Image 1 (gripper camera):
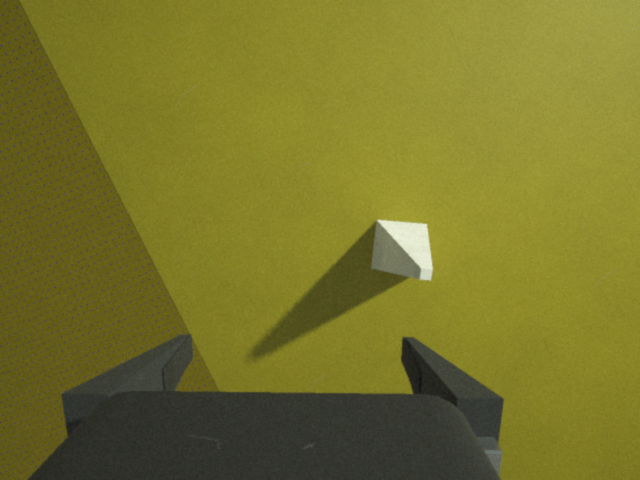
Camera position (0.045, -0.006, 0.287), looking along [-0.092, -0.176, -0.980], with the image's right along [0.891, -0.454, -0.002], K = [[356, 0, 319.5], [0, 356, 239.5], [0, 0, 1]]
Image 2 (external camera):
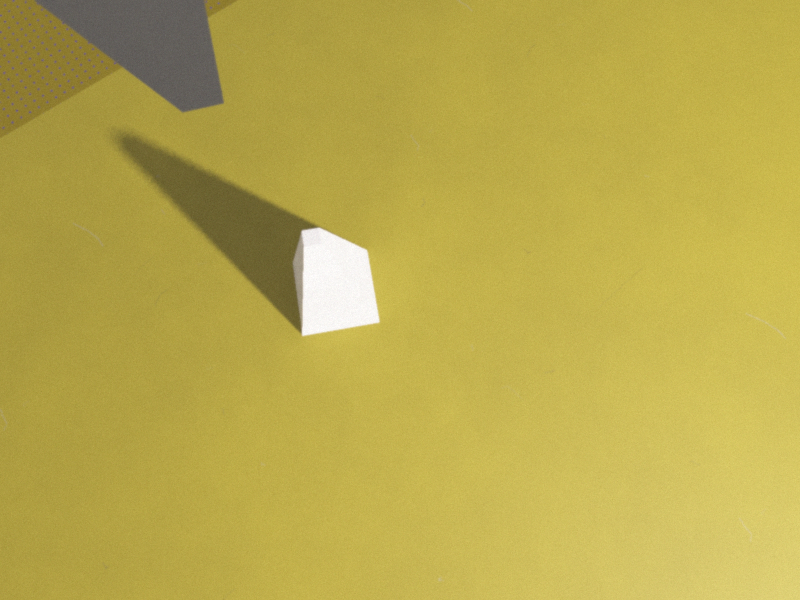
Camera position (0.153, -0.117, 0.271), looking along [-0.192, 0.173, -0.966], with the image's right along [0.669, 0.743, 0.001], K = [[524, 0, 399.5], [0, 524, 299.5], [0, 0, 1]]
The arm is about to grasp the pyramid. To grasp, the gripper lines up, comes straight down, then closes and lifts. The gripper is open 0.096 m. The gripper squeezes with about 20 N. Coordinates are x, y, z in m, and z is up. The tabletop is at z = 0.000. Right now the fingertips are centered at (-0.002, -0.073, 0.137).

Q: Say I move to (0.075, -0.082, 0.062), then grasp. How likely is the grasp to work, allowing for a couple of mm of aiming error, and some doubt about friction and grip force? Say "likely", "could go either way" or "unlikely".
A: likely

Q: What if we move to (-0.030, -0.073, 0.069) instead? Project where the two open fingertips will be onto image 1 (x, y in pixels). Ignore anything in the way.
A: (192, 313) and (339, 314)

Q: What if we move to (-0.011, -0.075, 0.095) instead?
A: (205, 321) and (372, 322)

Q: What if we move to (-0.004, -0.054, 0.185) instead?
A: (100, 375) and (403, 378)
